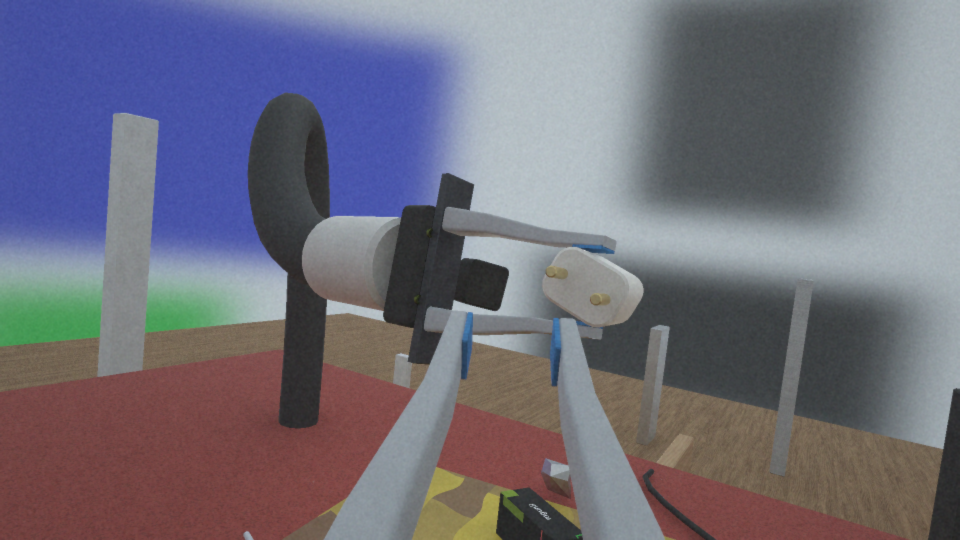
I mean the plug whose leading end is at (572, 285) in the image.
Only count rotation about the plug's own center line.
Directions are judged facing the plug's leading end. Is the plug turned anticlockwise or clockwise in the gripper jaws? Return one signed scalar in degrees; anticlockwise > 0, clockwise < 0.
-23.4
